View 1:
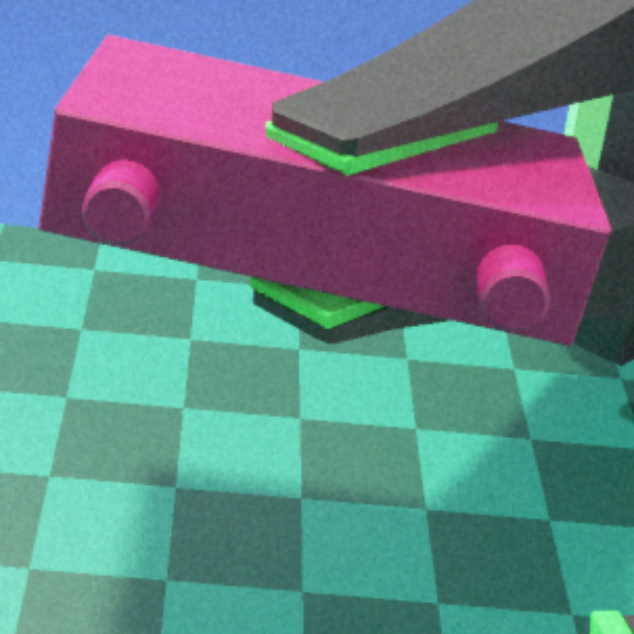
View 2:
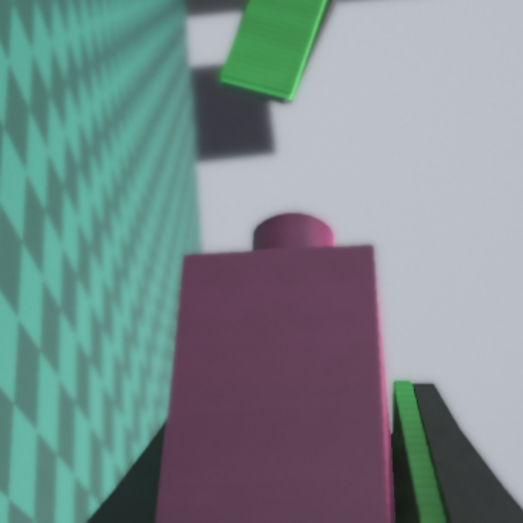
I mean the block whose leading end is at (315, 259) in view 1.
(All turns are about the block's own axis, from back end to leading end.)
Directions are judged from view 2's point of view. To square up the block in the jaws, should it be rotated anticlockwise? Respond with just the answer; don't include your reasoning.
No

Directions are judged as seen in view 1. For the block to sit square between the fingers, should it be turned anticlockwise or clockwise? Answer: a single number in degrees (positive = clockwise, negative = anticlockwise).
-6

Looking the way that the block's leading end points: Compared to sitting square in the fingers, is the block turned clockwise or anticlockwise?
Anticlockwise
